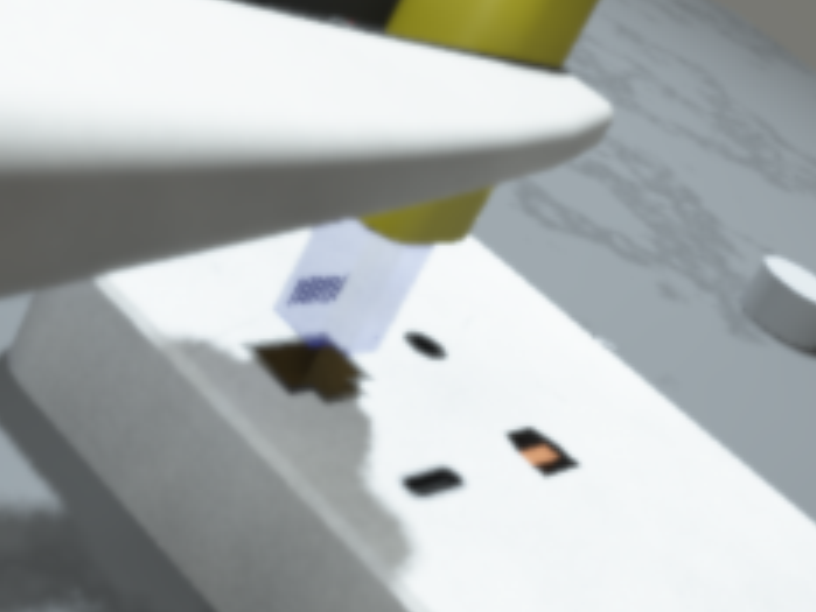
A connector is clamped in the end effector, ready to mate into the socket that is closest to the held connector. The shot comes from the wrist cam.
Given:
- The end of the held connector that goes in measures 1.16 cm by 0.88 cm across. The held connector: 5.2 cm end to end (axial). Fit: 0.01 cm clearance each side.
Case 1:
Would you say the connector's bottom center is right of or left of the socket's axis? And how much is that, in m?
Left, 0.0001 m
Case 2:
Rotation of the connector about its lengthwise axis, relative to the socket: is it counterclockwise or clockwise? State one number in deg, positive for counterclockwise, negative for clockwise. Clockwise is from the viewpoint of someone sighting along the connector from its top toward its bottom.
0
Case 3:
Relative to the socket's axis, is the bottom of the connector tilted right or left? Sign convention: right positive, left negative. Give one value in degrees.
0
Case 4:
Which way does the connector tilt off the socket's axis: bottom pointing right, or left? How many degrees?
0°
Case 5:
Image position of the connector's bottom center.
(328, 324)
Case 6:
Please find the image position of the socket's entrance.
(309, 362)
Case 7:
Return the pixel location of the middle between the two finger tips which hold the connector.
(504, 53)
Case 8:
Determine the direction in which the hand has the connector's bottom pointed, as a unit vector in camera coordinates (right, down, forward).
[-0.48, 0.82, 0.30]
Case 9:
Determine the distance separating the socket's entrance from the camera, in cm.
14.3 cm
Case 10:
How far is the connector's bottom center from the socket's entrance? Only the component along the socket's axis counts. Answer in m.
0.0050 m
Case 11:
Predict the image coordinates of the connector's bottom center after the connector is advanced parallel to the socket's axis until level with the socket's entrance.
(308, 361)
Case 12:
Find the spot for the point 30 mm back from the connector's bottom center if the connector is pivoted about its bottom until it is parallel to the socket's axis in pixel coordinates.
(456, 85)
